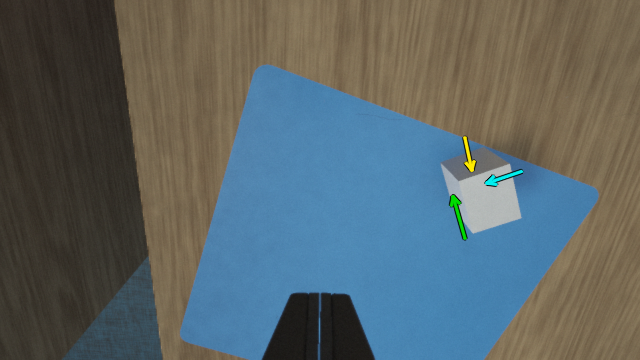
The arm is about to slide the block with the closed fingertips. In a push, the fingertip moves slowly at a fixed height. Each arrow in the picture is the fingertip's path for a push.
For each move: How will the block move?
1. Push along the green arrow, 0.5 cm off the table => It slides, and turns clockwise by about 20° (seen from above).
